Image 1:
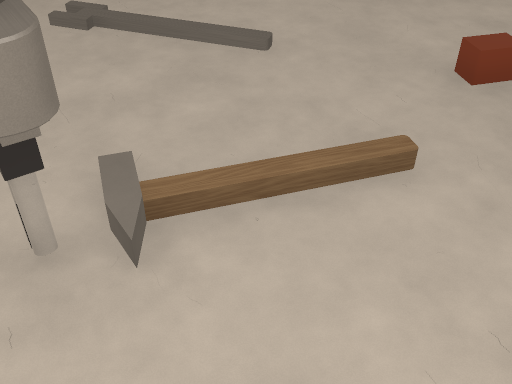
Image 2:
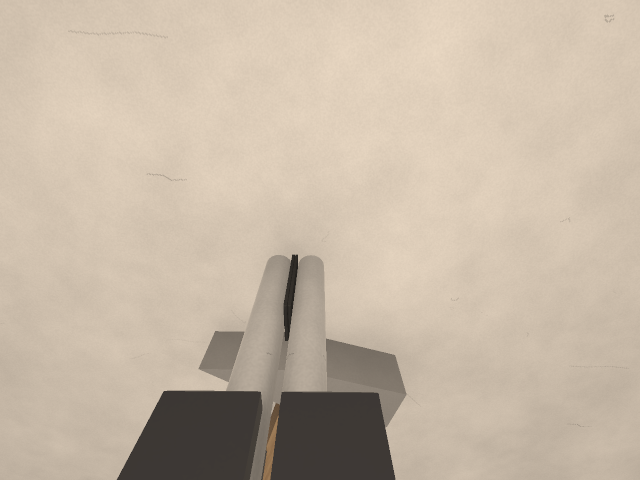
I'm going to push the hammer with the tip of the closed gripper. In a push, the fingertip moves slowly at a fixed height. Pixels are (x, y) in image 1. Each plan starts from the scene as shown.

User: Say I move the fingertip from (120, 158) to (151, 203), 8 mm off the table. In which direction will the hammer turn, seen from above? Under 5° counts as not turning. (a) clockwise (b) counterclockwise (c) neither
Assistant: c

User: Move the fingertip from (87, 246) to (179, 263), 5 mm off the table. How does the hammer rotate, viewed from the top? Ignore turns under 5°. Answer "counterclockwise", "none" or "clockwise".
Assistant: counterclockwise

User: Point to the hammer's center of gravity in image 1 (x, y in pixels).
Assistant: (145, 195)
